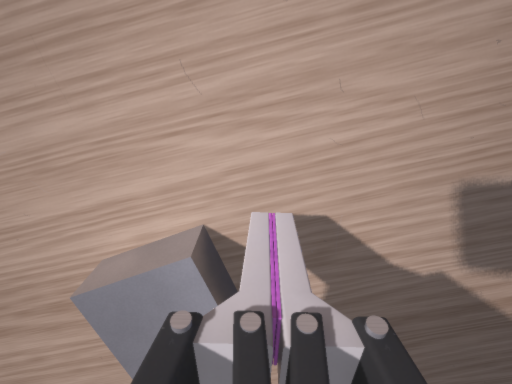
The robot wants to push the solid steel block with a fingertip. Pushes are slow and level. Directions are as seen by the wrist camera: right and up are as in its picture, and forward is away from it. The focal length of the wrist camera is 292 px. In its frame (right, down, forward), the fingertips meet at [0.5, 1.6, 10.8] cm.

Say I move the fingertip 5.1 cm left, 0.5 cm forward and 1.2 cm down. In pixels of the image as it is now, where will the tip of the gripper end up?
[138, 262]

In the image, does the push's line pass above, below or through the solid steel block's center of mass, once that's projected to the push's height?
Above it

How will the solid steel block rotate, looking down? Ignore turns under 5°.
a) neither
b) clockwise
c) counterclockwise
c
